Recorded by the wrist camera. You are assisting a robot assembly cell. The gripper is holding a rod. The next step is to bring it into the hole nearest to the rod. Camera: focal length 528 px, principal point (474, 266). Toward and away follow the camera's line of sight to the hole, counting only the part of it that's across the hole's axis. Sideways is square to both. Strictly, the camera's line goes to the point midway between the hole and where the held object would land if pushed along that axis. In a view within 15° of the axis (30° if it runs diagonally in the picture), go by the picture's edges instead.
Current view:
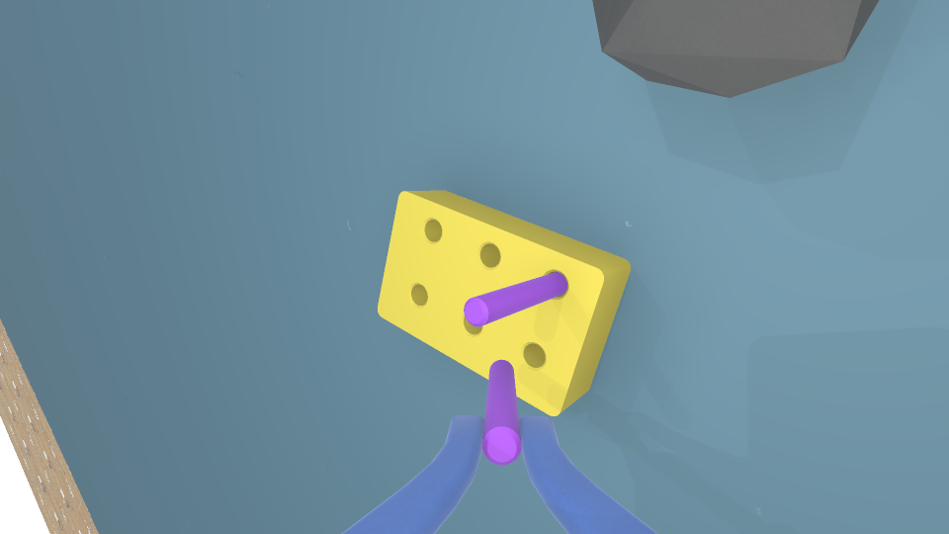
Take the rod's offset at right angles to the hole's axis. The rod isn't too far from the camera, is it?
Yes, it is.

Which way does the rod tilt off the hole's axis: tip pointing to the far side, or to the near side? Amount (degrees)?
31° to the far side

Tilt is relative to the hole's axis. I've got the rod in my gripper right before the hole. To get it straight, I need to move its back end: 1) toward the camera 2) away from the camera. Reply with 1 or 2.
2

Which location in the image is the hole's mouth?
(533, 356)

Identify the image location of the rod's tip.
(501, 371)

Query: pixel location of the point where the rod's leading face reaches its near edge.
(509, 365)

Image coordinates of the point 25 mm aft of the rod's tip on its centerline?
(501, 390)

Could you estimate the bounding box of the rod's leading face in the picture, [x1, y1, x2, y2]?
[492, 362, 510, 380]

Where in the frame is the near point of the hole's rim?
(542, 351)

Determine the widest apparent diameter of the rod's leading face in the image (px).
18

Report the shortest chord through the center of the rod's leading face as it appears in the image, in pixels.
18

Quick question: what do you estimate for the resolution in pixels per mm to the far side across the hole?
2.2

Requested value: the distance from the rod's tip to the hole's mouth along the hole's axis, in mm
19

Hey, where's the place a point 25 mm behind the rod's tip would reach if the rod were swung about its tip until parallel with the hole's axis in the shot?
(458, 394)

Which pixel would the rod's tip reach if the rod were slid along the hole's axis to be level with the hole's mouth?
(528, 356)

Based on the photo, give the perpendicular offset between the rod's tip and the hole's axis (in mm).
2
